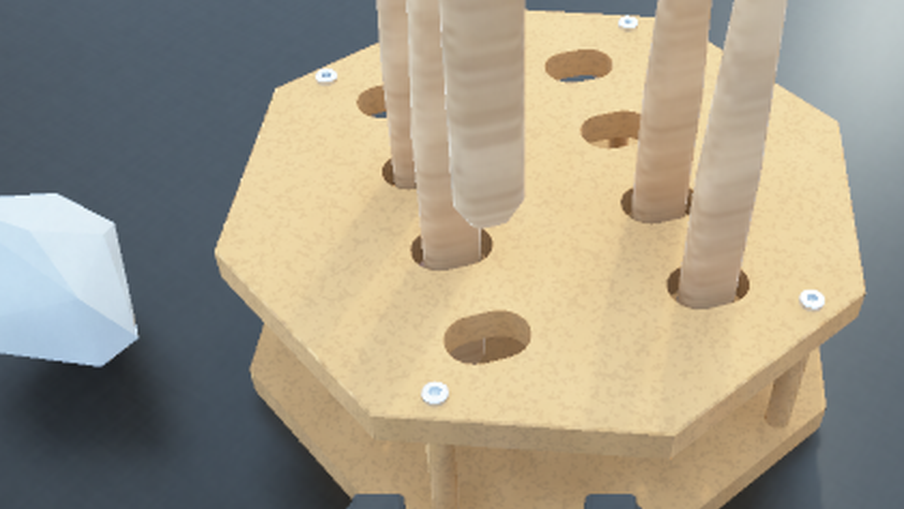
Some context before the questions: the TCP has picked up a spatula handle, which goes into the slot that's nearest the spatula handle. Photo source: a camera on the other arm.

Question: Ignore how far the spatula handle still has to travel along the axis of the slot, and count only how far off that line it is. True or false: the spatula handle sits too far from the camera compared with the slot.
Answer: False
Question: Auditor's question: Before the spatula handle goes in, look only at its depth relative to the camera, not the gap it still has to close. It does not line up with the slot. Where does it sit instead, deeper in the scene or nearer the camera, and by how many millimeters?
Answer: Nearer the camera, 2 mm
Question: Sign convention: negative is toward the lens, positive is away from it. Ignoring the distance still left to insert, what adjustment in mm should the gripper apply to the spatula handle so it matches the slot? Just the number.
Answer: 2
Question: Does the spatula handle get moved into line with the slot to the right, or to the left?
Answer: left
